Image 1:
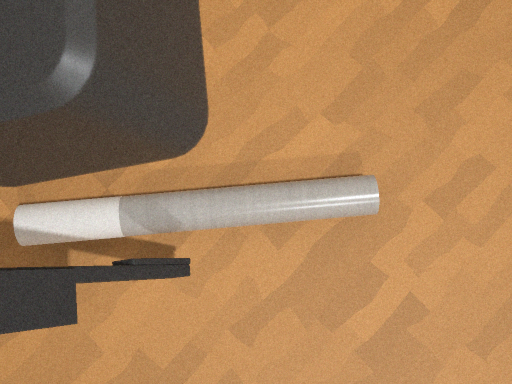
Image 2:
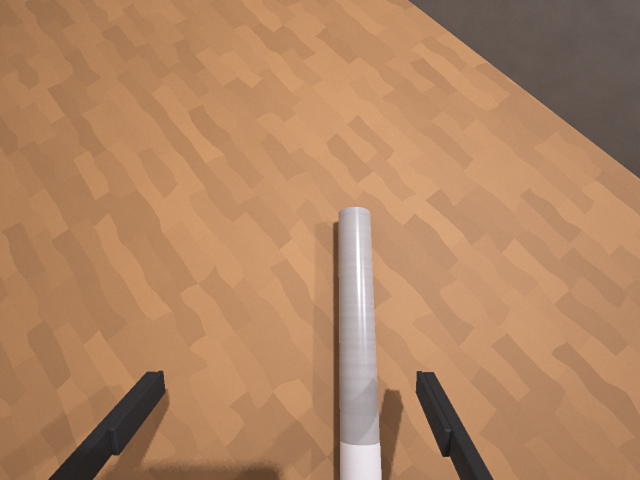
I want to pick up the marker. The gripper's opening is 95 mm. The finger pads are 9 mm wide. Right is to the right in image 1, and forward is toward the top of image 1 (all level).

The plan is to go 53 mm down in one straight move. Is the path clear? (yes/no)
no
